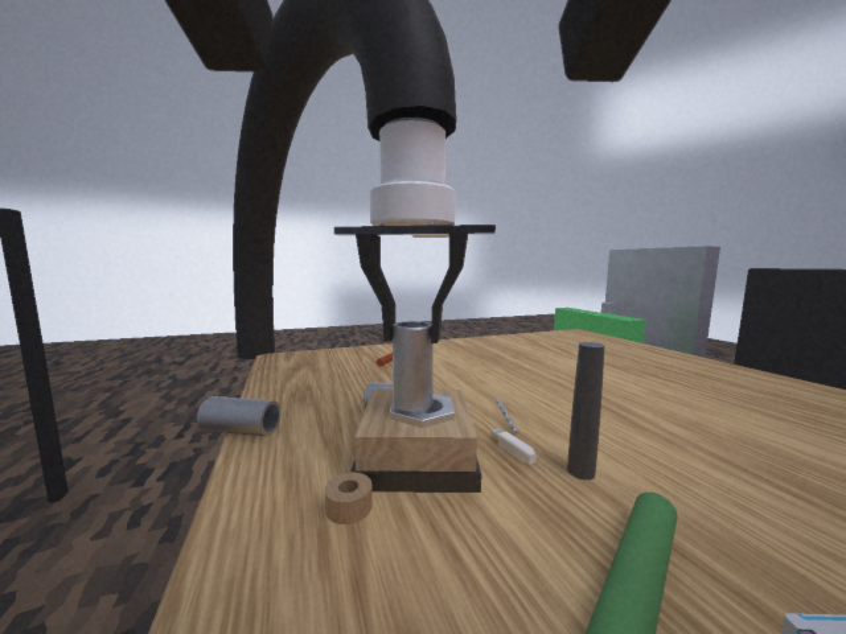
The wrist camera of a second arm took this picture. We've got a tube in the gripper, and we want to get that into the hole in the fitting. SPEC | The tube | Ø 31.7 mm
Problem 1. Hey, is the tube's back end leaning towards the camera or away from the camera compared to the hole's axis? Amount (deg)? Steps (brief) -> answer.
If it were straight, the tube would be seen about 67° from end-on
It's seen about 67° from end-on
Its back end leans 67 - 67 = 0°
Answer: 0 degrees
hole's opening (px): (422, 404)
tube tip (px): (412, 403)
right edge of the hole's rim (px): (442, 404)
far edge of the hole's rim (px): (422, 396)
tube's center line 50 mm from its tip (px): (412, 341)
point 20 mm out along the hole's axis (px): (422, 380)
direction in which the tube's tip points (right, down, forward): [-0.01, 0.99, 0.15]
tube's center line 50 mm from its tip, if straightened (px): (412, 341)
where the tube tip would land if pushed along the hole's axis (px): (412, 405)
